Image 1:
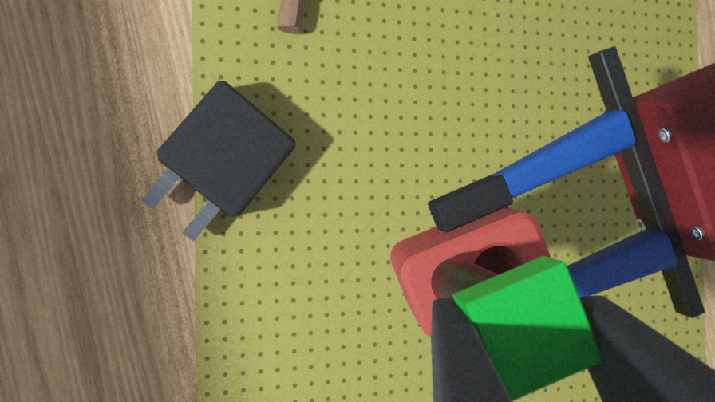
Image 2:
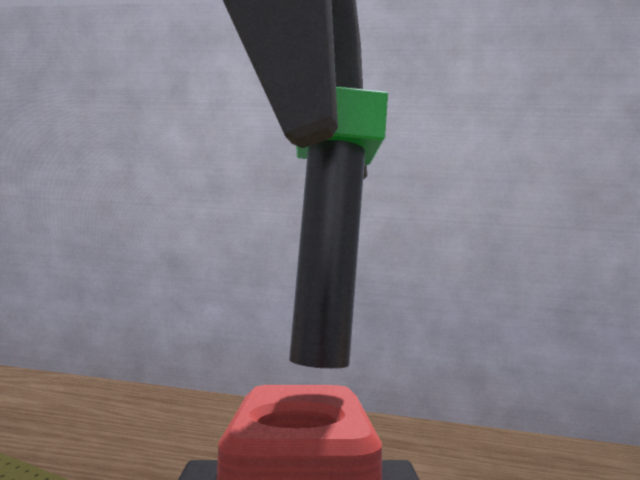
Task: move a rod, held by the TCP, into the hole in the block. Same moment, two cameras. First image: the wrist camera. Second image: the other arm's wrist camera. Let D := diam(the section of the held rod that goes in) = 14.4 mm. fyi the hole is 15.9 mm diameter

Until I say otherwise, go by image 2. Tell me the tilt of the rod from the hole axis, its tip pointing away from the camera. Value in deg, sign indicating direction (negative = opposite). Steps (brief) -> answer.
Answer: If it were straight, the rod would be seen about 82° from end-on
It's seen about 79° from end-on
Its rear end leans 82 - 79 = 3° toward the camera, so its tip points away from the camera
Final answer: 3
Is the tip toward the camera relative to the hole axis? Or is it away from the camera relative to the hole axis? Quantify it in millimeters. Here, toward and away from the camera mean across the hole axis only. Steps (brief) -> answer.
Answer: Image 2: tip at (319, 361), hole at (297, 413)
Image 1: tip at (455, 282), hole at (499, 272)
Let g be the gap along the axis, d the offset away from image 2's camera, and s the offset to the right in image 2
s ≈ 4.5 mm
In image 2 it looks 11.1 mm out along the axis: 0.97 g + 0.26 d - 0.01 s = 11.1
In image 1 it looks 9.6 mm across the axis (down is positive): 0.83 d - 0.55 s = 9.6
Solving: g = 7.6 mm, d = 14.5 mm
Final answer: away, 14.5 mm
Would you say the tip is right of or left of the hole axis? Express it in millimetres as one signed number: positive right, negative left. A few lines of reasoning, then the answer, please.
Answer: Tip at (319, 361), hole at (297, 413)
Gap along the axis ≈ 7.7 mm
Pushed straight in, it lands at (318, 395)
Its miss has a component of 21.0 px right
Scale that way ≈ 4.64 px/mm
Offset = 21.0 / 4.64 = 4.5 mm
Final answer: 4.5
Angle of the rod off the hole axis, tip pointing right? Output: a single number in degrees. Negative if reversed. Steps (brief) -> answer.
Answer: Tip at (319, 361)
50 mm back along its center line: (335, 156)
If it were straight, that would be at (322, 158)
The difference has a component of 13.5 px right
At about 3.97 px/mm, that's 13.5 / 3.97 = 3.4 mm
Its rear end leans asin(3.4 / 50) = 4° that way, so its tip points left
Final answer: -4
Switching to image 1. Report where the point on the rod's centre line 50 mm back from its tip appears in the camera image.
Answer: (513, 318)
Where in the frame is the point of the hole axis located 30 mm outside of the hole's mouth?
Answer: (534, 297)
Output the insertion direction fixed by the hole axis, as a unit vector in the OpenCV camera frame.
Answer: [-0.07, -0.10, 0.99]
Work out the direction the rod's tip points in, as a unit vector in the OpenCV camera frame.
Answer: [-0.08, -0.03, 1.00]
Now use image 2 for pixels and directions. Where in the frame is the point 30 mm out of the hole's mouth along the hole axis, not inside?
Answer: (300, 261)
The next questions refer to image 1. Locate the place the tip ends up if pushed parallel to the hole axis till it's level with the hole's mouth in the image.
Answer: (449, 276)
